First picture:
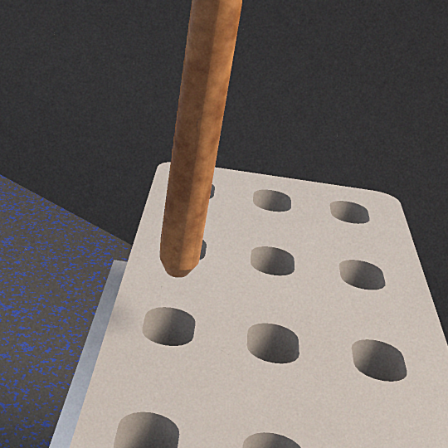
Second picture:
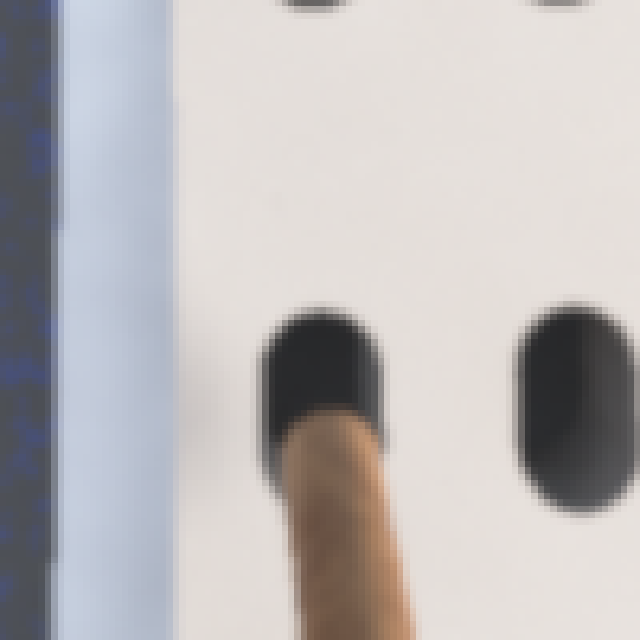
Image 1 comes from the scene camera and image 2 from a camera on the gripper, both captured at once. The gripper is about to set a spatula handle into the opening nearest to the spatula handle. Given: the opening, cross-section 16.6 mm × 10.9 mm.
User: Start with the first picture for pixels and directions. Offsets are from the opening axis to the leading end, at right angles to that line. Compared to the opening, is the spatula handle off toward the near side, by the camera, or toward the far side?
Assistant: Toward the near side, 2.7 mm.
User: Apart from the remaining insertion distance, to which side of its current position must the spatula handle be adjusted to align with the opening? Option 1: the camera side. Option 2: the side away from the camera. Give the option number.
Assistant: 2
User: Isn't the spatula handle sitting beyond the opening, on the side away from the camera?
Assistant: No
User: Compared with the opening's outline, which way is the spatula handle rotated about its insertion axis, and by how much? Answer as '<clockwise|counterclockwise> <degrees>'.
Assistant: counterclockwise 5
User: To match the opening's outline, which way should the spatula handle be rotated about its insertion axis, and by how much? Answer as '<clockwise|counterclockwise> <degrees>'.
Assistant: clockwise 5
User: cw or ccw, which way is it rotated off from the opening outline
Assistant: ccw
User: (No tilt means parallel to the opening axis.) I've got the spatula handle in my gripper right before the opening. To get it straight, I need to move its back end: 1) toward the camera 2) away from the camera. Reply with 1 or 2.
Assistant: 2
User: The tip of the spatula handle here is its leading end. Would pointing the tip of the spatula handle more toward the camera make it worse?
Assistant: No
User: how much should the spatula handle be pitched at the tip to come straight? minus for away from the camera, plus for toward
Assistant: +11°
